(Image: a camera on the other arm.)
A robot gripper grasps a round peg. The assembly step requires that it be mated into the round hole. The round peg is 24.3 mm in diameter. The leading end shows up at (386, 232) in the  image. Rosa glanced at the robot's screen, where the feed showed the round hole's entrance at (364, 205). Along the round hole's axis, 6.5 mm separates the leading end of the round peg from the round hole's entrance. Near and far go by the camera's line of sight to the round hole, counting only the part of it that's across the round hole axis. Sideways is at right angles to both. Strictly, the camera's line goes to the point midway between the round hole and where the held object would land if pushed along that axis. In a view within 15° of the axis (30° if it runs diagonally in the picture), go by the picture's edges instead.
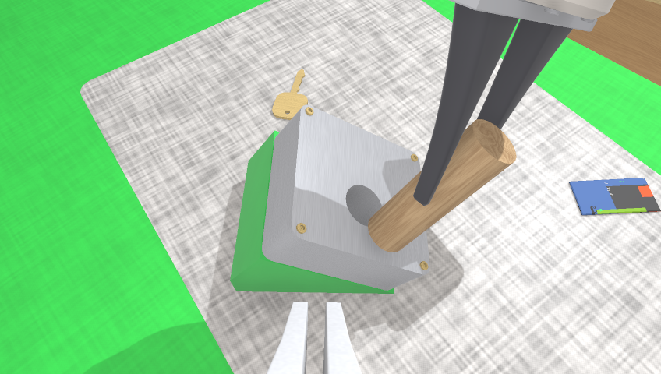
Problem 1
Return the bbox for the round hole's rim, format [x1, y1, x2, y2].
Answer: [346, 184, 382, 226]

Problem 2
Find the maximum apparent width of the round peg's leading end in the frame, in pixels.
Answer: 44 px

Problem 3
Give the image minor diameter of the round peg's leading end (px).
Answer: 29 px

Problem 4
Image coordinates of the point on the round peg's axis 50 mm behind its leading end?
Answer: (444, 183)

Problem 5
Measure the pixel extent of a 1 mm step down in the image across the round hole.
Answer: 1.7

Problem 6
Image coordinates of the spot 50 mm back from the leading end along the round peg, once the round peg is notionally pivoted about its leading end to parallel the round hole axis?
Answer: (452, 195)

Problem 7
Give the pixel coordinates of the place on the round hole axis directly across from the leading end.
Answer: (371, 200)

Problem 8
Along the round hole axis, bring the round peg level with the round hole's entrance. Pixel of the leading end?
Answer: (379, 237)

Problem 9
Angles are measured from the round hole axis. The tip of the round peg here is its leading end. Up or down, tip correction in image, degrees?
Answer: Up 8°

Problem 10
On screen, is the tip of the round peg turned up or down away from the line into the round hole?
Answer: down

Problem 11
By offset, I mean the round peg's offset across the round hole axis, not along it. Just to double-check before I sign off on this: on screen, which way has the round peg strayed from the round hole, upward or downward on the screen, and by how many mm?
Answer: Downward, 20 mm

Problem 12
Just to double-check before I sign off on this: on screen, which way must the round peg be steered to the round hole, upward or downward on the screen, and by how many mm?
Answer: Upward, 20 mm
